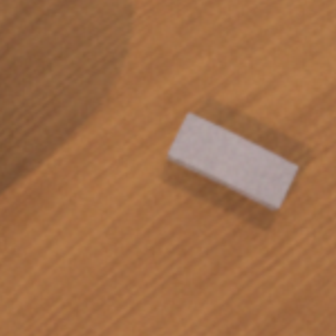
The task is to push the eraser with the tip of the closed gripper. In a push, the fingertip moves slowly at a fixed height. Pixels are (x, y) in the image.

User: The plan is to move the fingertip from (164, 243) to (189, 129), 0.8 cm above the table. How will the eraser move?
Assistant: It slides, and turns clockwise by about 40° (seen from above).
